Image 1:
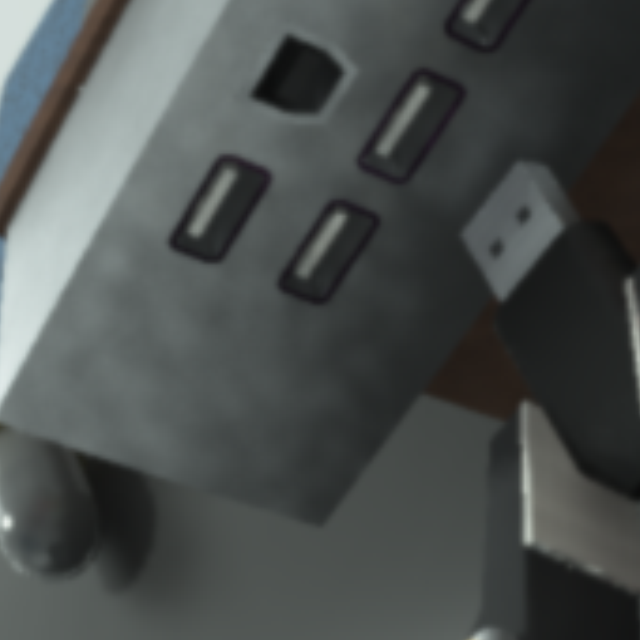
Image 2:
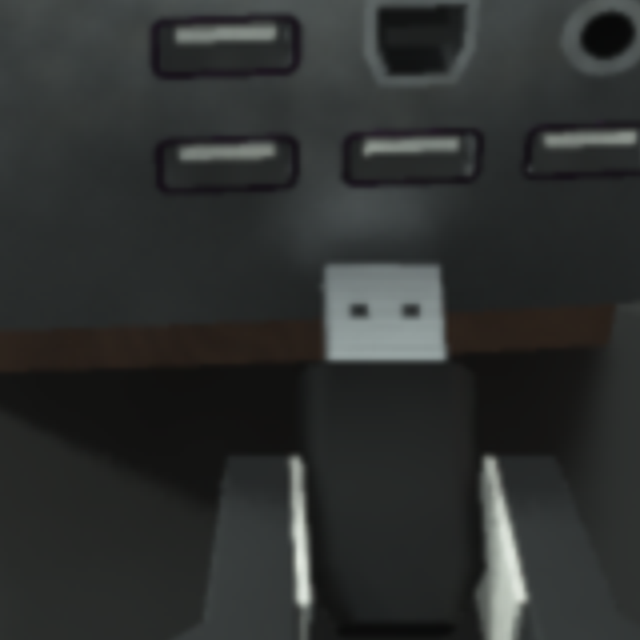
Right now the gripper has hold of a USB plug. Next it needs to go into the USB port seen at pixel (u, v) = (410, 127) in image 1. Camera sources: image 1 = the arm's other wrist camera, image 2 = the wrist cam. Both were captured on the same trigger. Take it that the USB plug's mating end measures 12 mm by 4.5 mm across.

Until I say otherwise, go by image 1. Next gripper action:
Tilt the USB plug's tail end 10 degrees left and 16 degrees toward the camera, pivoting on its leading end. Shift the USB plug 7 mm left and 12 mm toward the camera. Then push it straight in.
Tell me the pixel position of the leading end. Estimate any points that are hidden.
(502, 200)
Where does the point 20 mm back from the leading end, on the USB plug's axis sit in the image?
(583, 327)
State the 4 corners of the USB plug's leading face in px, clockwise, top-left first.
(518, 158), (546, 165), (487, 239), (459, 234)
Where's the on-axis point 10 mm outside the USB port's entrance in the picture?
(425, 177)
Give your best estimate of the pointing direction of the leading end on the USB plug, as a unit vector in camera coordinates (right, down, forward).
[-0.41, -0.61, 0.67]
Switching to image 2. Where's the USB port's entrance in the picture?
(412, 157)
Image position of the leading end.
(380, 274)
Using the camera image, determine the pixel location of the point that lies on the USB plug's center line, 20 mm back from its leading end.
(388, 447)
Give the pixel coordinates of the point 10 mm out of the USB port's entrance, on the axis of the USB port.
(426, 218)
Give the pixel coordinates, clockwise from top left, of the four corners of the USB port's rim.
(350, 138), (476, 134), (472, 176), (349, 181)
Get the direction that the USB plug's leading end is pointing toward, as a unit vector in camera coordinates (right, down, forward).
[0.01, -0.82, 0.58]
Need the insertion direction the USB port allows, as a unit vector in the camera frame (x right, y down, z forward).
[-0.04, -0.59, 0.81]
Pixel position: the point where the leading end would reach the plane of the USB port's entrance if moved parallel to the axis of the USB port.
(378, 262)
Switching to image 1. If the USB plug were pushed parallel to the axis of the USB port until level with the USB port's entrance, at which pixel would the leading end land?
(499, 190)
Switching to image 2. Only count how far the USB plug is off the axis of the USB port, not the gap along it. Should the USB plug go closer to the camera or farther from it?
Closer
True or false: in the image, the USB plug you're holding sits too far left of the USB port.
True
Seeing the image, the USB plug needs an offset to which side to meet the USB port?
The right
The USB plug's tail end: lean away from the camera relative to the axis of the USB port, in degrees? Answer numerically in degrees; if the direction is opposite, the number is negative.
+18
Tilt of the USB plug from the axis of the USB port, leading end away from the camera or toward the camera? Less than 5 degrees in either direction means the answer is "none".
Toward
